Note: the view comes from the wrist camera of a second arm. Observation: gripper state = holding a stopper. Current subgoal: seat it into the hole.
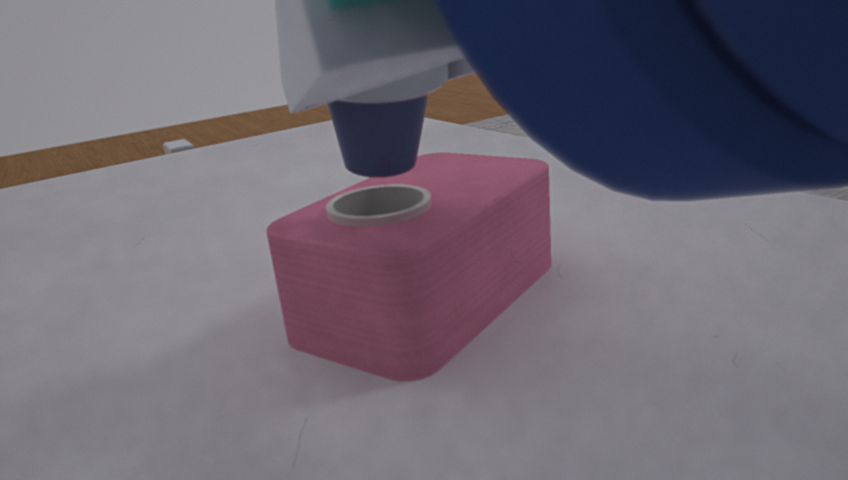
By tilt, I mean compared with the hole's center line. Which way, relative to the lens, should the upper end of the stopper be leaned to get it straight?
Away from the lens
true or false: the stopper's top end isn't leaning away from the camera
true
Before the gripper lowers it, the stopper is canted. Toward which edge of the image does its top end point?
Right
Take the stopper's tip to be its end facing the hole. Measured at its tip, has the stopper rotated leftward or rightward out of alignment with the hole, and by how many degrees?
Leftward, 4°
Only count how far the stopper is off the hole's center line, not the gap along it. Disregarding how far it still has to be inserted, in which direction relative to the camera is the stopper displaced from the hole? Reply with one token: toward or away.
toward
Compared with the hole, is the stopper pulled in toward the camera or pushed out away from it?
Pulled in
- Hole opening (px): (378, 200)
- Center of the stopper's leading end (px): (380, 162)
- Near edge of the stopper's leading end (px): (381, 177)
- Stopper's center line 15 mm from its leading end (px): (377, 108)
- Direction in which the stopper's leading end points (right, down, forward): [0.01, 0.86, 0.52]
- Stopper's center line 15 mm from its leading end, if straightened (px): (373, 106)
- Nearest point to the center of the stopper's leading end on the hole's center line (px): (372, 155)
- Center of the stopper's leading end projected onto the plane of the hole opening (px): (386, 209)
